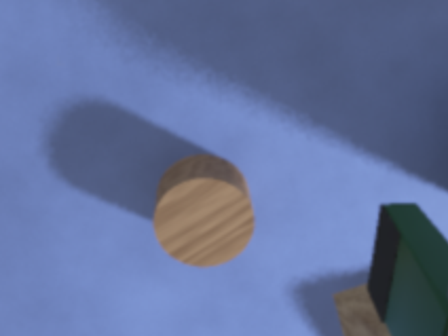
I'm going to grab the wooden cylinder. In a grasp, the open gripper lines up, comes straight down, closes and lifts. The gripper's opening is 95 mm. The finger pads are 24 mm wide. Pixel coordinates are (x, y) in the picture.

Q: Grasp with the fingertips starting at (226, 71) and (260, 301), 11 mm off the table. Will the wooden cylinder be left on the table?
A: No.
